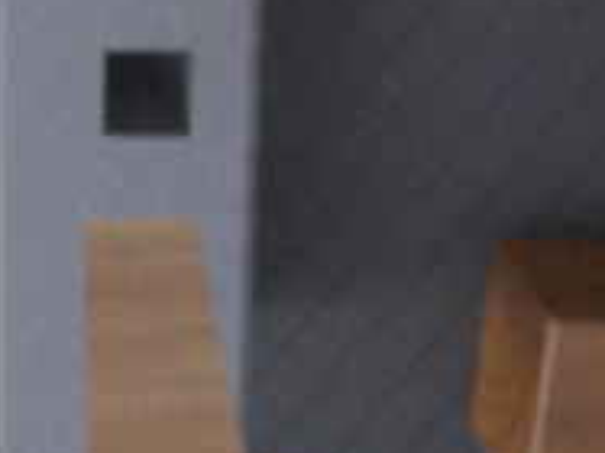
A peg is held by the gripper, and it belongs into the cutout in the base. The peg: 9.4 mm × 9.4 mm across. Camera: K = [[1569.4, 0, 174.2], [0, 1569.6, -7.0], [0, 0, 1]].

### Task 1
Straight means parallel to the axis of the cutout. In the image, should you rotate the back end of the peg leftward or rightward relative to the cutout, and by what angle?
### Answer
Leftward, 1.7°
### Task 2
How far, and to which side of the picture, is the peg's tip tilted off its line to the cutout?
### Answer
1.7° to the left
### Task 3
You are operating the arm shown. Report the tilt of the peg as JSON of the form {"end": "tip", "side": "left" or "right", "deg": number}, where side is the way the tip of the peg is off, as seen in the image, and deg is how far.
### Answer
{"end": "tip", "side": "left", "deg": 1.7}
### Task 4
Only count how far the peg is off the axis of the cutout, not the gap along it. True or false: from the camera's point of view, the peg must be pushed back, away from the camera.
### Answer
False
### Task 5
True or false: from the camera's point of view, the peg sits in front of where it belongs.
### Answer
False
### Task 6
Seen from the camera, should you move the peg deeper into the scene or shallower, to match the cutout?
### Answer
Shallower
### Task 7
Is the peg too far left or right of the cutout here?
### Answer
left
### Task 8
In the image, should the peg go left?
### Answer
No
